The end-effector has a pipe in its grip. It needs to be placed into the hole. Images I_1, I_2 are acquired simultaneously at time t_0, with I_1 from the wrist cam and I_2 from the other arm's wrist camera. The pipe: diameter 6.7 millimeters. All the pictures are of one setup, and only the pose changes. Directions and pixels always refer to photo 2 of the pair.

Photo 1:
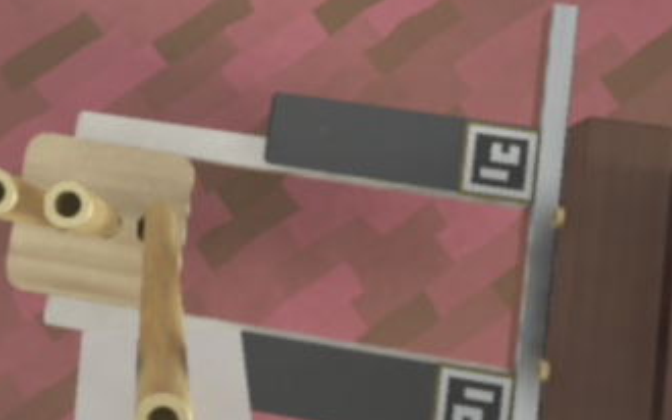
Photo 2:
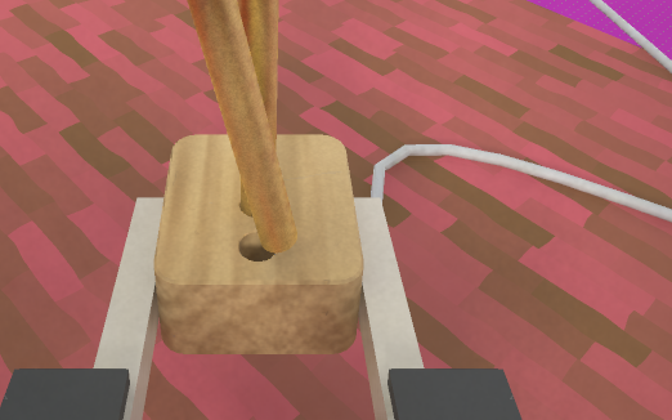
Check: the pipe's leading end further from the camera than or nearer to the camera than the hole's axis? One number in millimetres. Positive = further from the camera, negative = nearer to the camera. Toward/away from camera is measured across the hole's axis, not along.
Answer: -1.4
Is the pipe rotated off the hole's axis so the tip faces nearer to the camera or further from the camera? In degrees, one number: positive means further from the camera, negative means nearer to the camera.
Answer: 2

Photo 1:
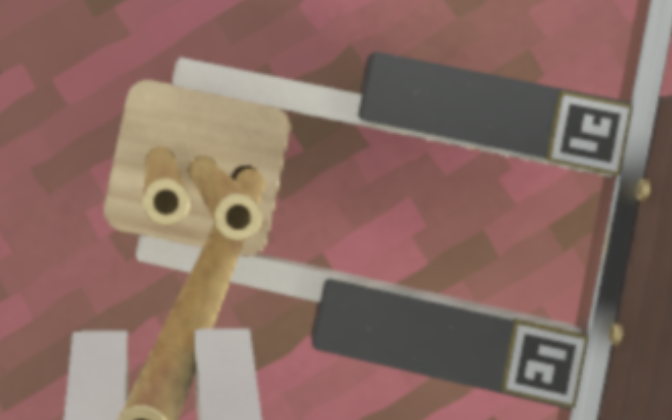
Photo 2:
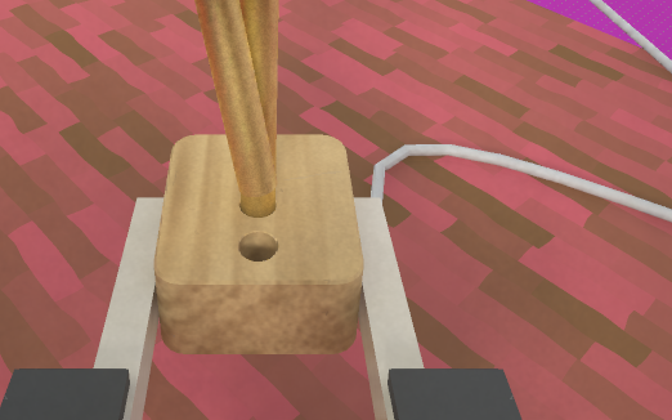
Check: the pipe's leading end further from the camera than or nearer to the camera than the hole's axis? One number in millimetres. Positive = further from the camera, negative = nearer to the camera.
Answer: 0.0
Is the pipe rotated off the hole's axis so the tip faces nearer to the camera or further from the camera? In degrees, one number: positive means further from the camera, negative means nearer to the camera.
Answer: -8

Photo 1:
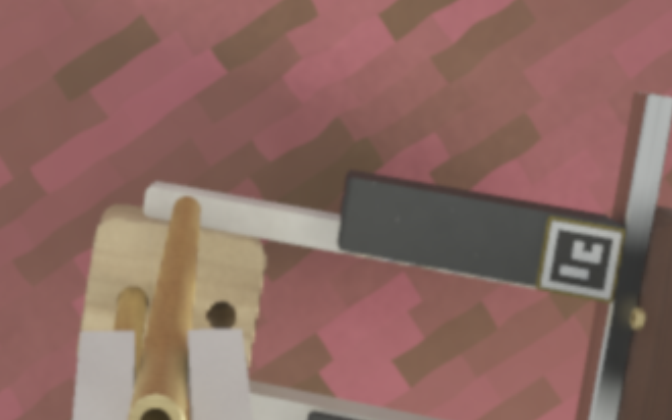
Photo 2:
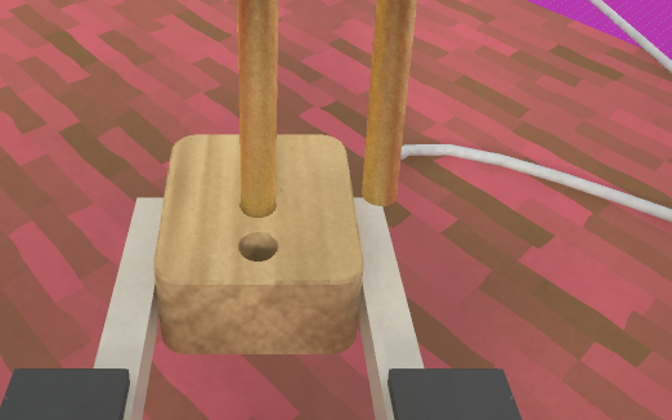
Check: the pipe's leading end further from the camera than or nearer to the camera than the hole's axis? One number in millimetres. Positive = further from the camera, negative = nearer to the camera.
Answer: 14.7
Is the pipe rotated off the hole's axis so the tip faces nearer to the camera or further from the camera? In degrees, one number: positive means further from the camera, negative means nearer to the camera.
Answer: -2

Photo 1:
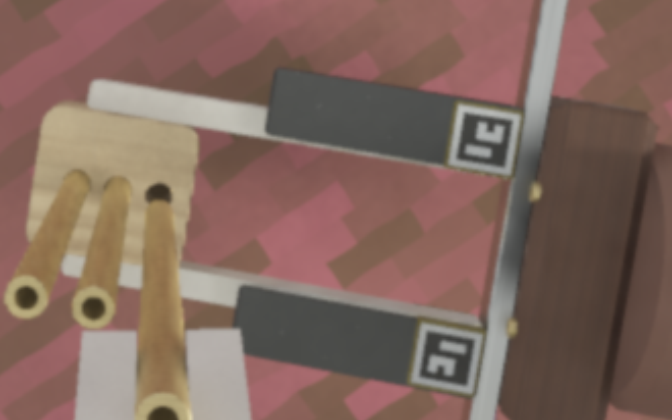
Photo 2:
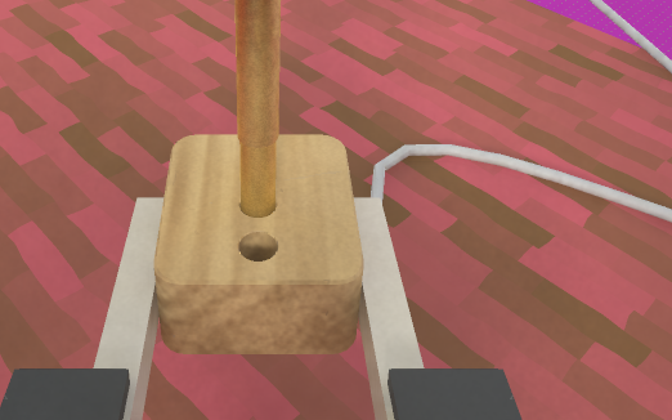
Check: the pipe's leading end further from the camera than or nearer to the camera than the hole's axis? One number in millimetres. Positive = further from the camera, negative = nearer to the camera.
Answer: 0.0
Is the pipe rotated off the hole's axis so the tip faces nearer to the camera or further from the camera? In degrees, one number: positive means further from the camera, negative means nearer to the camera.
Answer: 0
